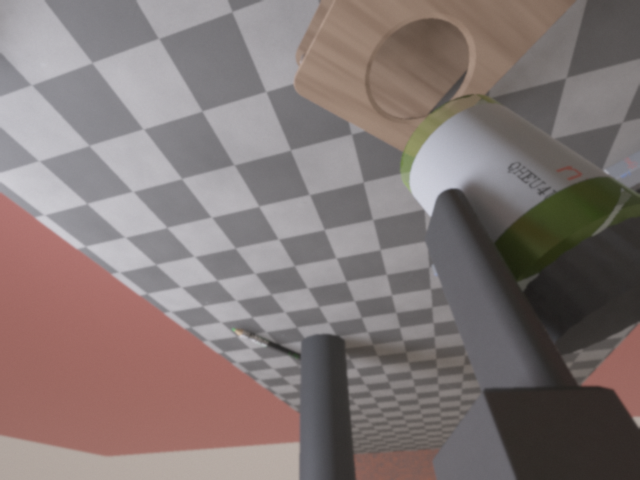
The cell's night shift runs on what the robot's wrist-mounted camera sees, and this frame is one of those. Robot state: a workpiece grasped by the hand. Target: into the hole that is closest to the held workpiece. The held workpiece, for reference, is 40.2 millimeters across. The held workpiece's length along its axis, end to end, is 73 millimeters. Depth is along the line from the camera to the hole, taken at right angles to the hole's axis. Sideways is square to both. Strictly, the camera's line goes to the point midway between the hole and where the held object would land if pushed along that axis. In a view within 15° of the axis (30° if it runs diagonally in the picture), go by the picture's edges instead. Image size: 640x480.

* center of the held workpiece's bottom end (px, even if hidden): [448, 146]
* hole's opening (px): [419, 75]
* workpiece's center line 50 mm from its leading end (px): [551, 242]
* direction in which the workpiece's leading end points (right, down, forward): [-0.31, -0.69, 0.65]
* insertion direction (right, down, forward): [-0.02, -0.76, 0.65]
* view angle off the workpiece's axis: 49 degrees
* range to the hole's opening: 16.6 cm

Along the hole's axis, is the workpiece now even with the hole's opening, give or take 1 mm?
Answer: no
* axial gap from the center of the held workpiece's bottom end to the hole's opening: 41 mm
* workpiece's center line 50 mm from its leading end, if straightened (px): [496, 255]
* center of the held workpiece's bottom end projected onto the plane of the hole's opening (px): [423, 92]

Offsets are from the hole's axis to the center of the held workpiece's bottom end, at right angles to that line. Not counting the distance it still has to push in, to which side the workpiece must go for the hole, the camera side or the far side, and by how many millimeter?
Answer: To the camera side, 8 mm.

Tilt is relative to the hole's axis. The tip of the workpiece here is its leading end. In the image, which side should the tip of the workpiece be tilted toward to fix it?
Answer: Right
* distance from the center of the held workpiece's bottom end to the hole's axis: 9 mm
